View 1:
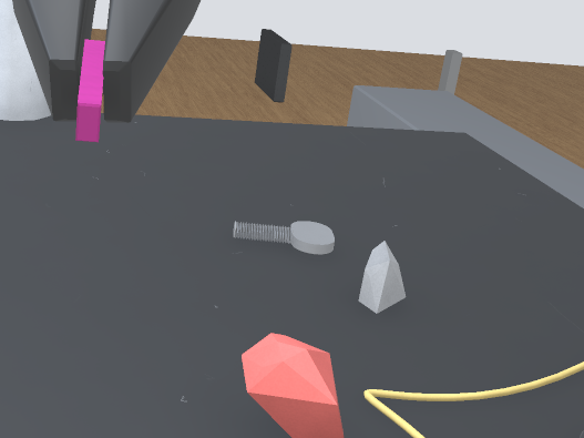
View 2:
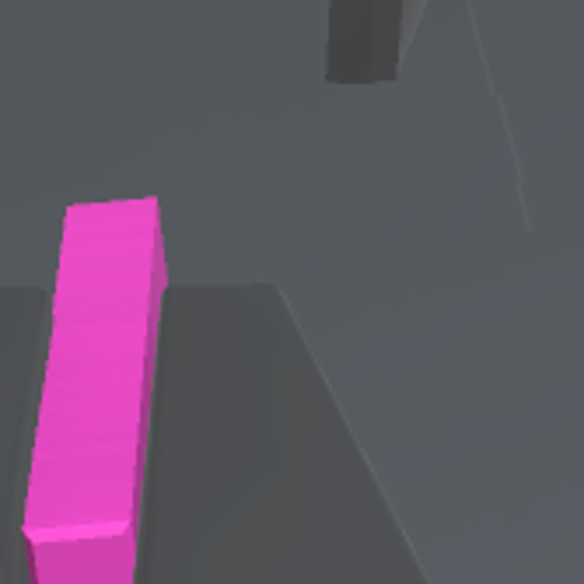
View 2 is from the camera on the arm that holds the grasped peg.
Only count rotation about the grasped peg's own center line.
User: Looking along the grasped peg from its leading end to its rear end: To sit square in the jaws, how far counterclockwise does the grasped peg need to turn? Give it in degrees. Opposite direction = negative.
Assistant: 5
